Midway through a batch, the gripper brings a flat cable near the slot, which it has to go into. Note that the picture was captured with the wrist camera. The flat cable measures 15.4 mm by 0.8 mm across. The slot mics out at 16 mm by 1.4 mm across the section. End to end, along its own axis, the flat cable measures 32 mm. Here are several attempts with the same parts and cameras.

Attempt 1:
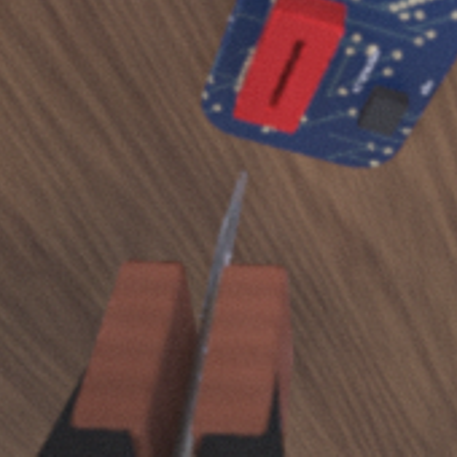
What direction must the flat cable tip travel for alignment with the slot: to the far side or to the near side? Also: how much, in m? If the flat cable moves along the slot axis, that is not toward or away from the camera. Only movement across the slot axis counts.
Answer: Near side, 0.0066 m

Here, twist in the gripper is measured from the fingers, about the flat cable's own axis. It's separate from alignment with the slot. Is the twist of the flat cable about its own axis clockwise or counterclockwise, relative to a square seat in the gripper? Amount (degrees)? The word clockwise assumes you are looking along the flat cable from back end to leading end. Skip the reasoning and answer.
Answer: Clockwise, 16.7°

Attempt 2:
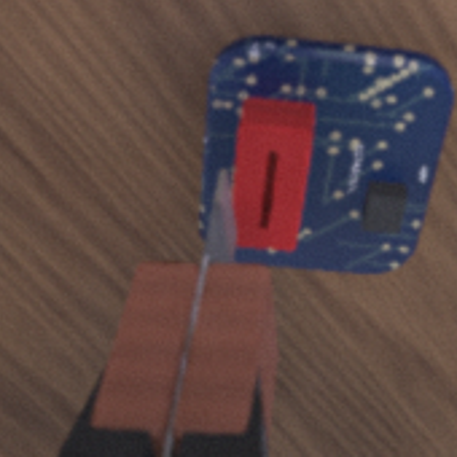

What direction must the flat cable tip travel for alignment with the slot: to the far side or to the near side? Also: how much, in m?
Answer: Far side, 0.0047 m

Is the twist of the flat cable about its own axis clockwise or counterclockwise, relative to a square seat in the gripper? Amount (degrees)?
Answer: Clockwise, 0.1°

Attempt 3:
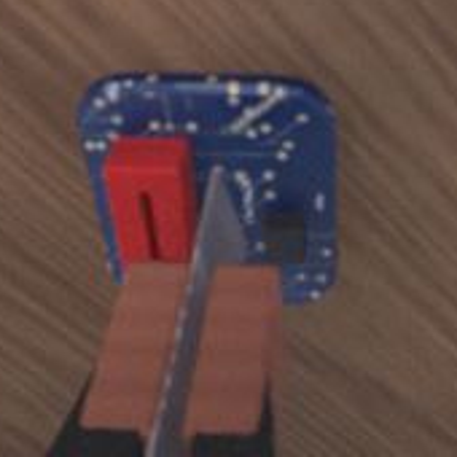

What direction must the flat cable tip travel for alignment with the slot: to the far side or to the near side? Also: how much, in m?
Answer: Far side, 0.0092 m

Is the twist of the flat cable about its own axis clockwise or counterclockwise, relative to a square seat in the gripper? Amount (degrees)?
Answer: Counterclockwise, 9.8°

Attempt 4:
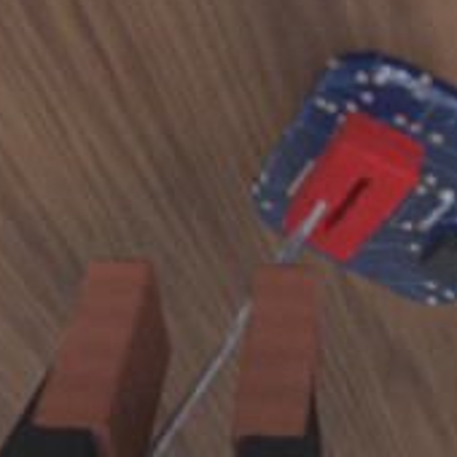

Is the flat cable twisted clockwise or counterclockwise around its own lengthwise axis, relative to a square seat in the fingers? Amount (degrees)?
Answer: Clockwise, 18.8°

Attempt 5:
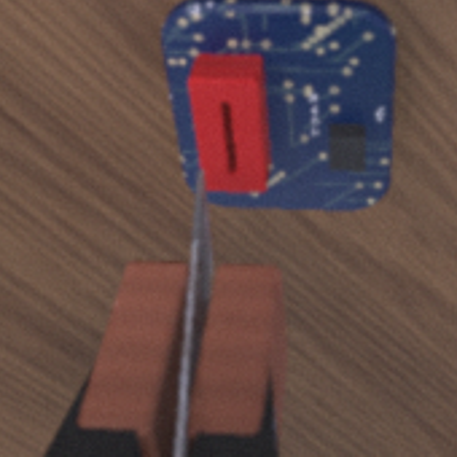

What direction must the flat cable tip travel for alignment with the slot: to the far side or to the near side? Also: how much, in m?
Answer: Far side, 0.0014 m

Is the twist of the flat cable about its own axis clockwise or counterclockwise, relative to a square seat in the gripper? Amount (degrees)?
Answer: Counterclockwise, 0.7°

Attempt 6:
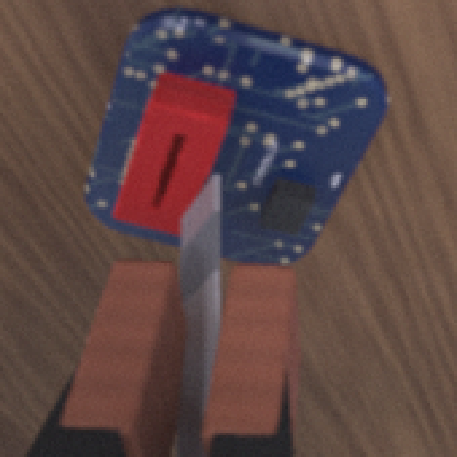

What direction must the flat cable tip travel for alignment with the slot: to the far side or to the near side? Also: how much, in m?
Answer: Near side, 0.0003 m

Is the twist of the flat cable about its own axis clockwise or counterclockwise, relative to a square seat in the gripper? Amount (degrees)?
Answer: Clockwise, 24.8°

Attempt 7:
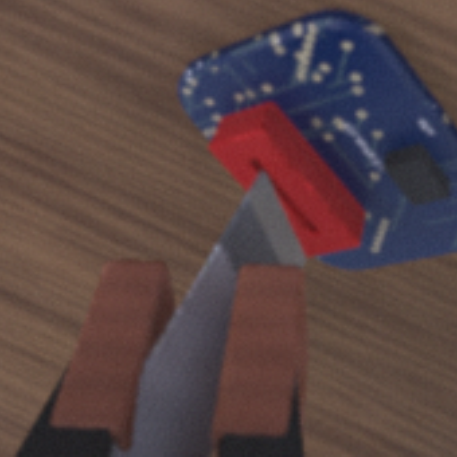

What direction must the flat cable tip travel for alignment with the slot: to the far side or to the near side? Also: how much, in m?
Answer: Far side, 0.0043 m

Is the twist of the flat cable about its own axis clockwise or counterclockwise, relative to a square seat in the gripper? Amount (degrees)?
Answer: Counterclockwise, 21.0°

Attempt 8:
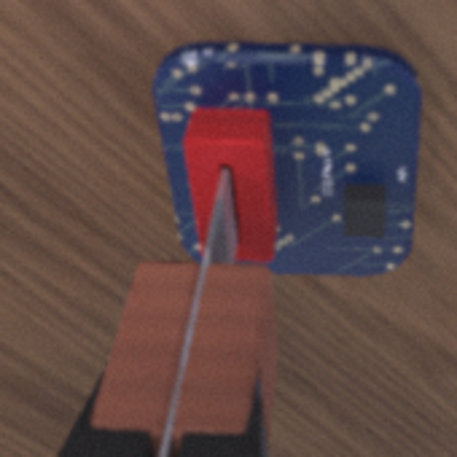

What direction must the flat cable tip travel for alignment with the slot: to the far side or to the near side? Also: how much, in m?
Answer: 0.0000 m

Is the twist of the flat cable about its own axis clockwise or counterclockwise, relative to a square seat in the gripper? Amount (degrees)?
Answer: 0.0°
